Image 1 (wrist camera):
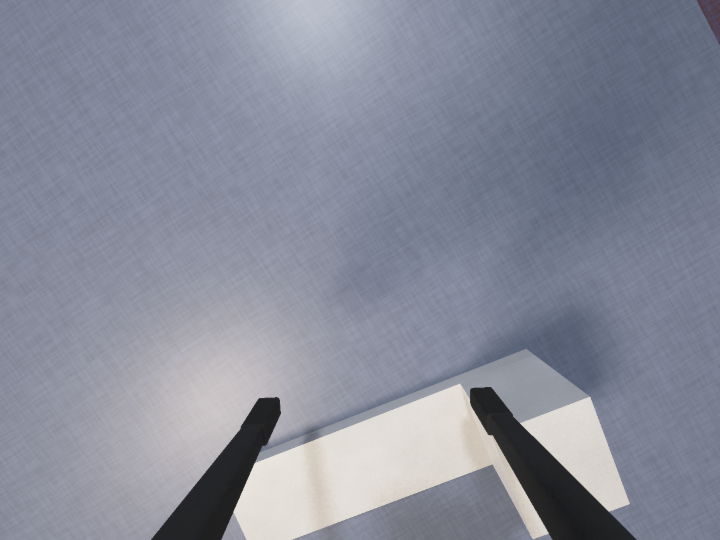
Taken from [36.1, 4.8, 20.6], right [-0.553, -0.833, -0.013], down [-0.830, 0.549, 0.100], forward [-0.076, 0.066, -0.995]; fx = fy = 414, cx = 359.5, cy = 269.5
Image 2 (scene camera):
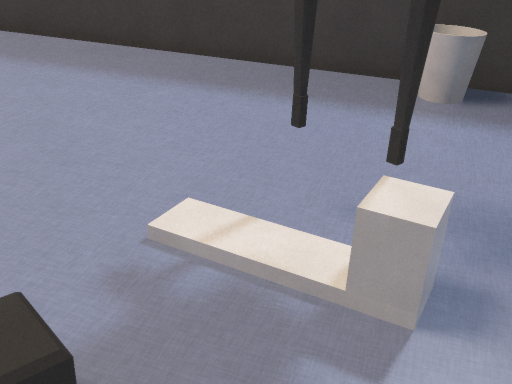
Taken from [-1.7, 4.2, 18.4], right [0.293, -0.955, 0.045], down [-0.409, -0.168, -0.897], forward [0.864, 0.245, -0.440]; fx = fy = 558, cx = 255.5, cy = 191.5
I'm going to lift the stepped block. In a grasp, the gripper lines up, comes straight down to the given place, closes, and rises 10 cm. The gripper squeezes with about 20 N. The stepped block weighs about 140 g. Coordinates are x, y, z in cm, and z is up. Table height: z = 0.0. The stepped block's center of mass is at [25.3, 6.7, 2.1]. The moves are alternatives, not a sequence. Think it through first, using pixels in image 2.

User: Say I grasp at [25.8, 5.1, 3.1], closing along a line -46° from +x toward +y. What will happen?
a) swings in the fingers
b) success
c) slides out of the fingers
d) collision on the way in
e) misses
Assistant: Open fingertips: [322, 246] and [420, 221]
Their height above the table: 3.1 cm
Way in: clear.
The fingers overlap it by 2.9 cm from their tips.
They meet a corner or a slope.
That's too steep for friction to hold.
Answer: c

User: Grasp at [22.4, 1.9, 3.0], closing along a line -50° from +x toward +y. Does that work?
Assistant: Open fingertips: [372, 294] and [485, 267]
Their height above the table: 3.0 cm
Way in: clear.
The fingers overlap it by 3.0 cm from their tips.
They only catch its edge, so the first finger pushes it aside.
Answer: No.
